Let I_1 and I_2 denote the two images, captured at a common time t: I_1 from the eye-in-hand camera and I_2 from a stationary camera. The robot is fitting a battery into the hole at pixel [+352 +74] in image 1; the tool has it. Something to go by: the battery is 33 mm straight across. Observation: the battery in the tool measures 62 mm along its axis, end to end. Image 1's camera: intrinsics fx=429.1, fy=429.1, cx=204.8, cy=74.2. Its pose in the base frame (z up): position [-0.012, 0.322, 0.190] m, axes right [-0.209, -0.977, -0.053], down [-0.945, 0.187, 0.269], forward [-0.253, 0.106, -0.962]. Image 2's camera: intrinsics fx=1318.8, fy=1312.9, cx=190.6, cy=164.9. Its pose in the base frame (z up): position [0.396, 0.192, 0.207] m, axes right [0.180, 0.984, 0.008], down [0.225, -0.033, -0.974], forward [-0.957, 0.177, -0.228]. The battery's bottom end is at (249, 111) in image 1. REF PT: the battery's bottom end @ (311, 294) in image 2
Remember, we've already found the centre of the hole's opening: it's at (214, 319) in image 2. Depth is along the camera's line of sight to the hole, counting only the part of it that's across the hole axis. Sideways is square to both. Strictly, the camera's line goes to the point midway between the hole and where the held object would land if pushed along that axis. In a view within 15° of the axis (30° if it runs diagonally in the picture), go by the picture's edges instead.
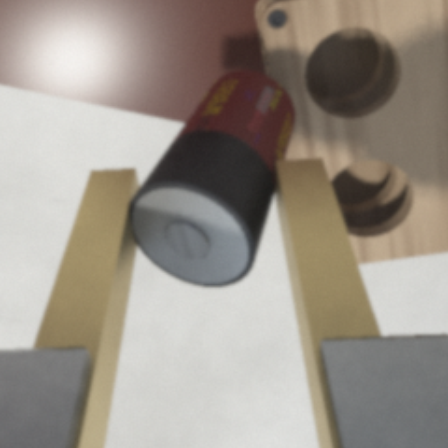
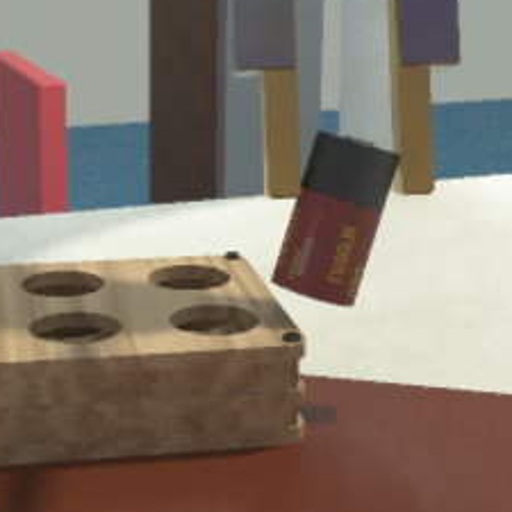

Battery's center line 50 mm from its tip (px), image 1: (203, 206)
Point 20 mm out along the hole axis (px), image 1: (370, 91)
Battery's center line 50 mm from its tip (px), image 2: (350, 169)
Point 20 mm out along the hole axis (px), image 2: (215, 268)
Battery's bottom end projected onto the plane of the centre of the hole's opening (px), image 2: (311, 310)
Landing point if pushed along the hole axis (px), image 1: (248, 105)

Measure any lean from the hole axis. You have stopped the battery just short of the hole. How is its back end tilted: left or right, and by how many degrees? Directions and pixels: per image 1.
Left, 19°

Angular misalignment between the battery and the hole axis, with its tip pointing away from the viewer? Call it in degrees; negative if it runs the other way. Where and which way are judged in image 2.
-11

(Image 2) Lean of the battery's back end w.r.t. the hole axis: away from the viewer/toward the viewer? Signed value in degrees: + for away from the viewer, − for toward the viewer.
11

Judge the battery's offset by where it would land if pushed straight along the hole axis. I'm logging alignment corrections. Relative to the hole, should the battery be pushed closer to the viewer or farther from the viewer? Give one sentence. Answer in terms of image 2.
It should be pushed closer to the viewer.

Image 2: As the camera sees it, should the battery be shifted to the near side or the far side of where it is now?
the near side
